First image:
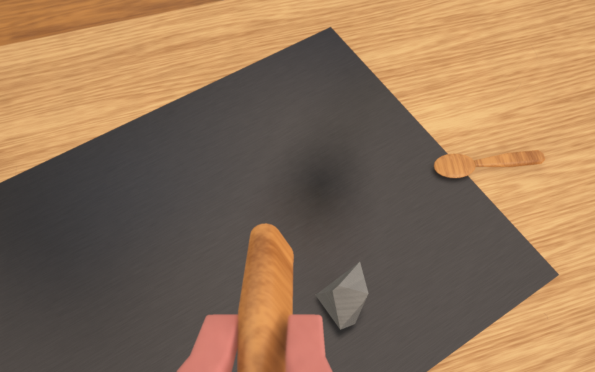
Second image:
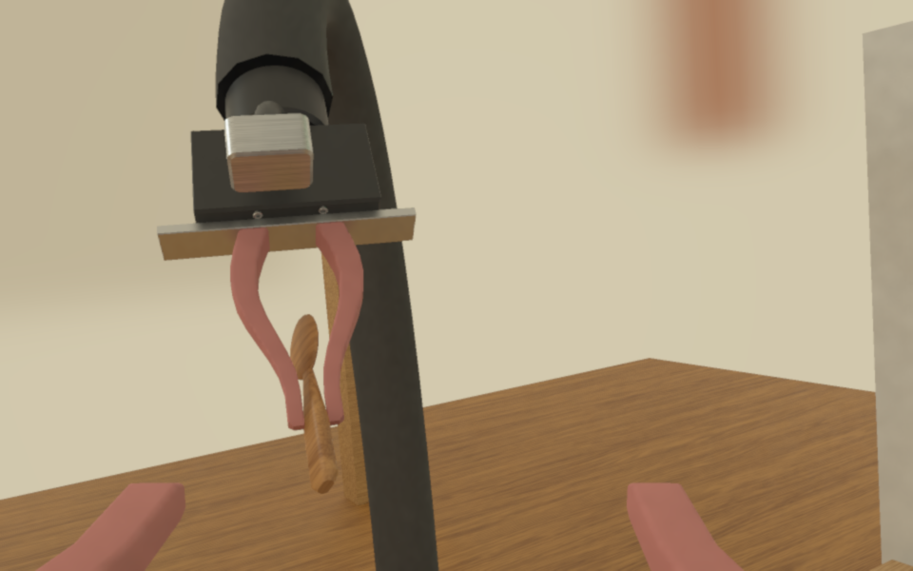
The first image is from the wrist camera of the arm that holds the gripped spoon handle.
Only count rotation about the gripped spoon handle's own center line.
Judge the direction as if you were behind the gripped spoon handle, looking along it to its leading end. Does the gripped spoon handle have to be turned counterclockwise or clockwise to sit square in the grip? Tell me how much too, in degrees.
Clockwise, 30°
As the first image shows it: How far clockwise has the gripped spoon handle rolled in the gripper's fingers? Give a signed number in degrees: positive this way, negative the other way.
-30
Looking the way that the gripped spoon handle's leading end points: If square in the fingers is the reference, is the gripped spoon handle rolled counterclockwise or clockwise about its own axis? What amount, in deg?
Counterclockwise, 30°
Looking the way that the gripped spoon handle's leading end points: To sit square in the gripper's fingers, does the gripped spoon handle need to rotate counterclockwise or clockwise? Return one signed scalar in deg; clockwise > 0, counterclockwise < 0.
30
